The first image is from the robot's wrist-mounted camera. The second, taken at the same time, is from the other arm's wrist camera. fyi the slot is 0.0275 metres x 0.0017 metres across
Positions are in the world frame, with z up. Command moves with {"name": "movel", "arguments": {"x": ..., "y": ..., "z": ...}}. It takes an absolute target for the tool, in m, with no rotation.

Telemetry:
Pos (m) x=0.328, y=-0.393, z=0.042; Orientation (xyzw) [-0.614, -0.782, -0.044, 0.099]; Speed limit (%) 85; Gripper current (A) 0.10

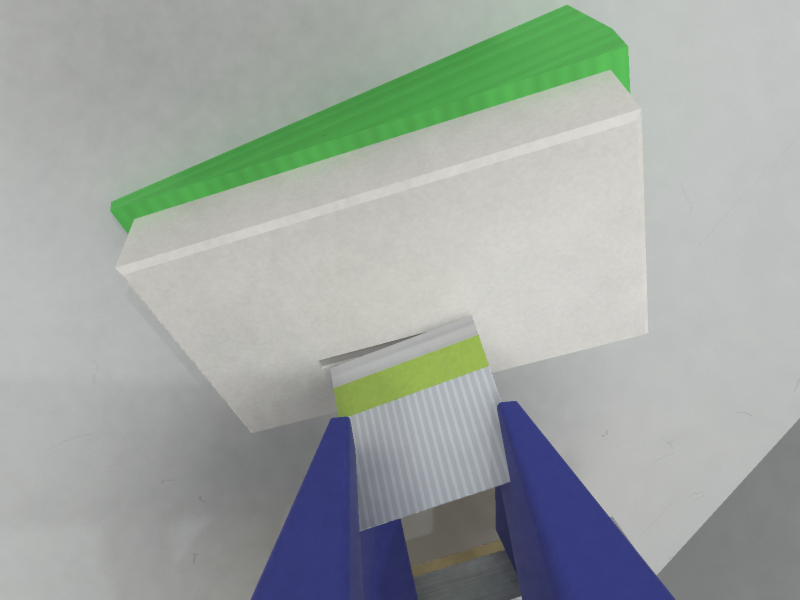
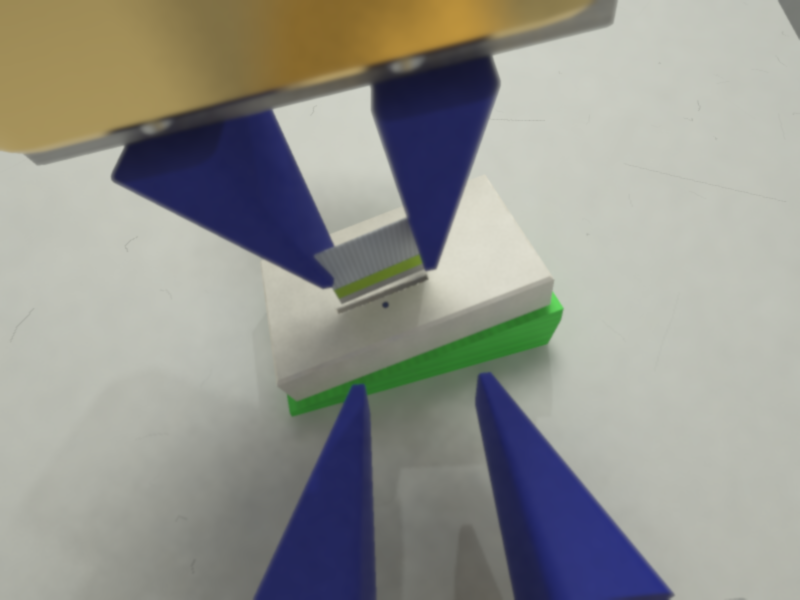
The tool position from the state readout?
x=0.328, y=-0.393, z=0.042

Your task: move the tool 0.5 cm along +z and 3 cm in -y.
{"name": "movel", "arguments": {"x": 0.328, "y": -0.423, "z": 0.047}}
